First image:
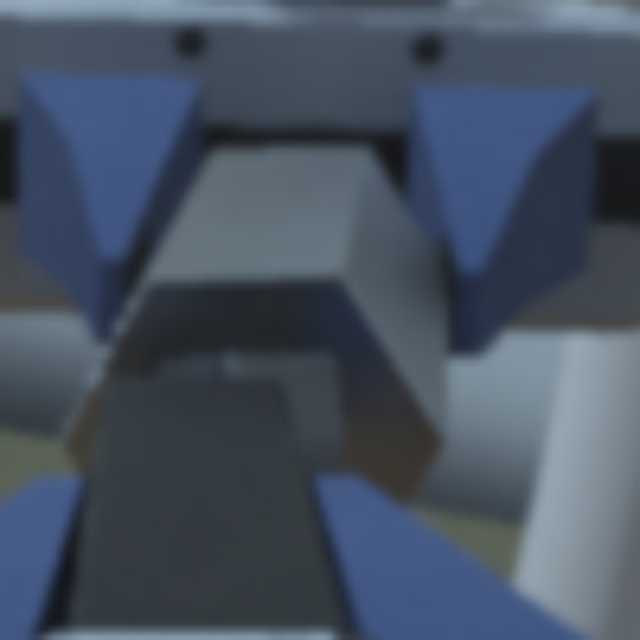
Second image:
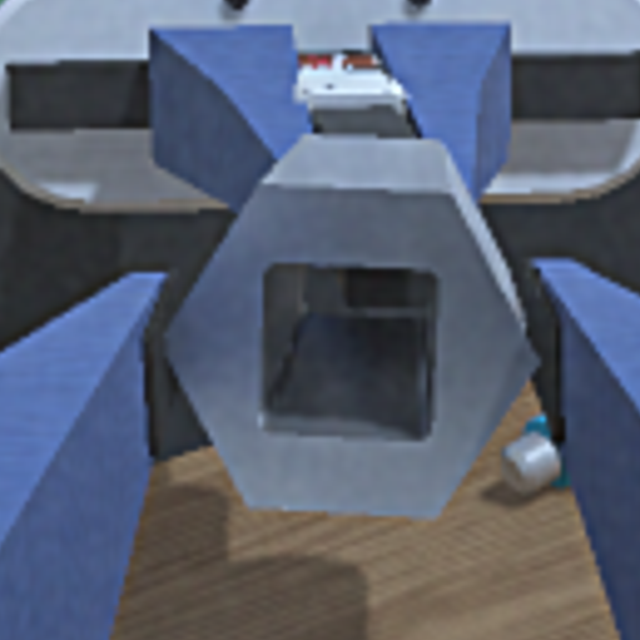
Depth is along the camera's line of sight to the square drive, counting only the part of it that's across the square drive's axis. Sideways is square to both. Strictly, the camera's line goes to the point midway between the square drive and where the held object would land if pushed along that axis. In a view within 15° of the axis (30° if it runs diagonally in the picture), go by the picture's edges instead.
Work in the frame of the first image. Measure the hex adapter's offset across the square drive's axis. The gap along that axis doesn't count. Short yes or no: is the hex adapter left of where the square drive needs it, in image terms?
No

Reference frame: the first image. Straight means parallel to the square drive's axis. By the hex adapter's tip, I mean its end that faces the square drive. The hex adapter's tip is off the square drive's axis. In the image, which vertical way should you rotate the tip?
Up

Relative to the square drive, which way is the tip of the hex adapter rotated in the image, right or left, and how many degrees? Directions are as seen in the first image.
Left, 7 degrees

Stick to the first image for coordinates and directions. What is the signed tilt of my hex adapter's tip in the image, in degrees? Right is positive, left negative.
-7°

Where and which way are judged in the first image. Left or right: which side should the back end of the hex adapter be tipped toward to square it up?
Left

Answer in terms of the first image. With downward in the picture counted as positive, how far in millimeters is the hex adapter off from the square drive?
-0.7 mm

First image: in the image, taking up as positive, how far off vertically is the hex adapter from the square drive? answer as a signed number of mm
+0.7 mm
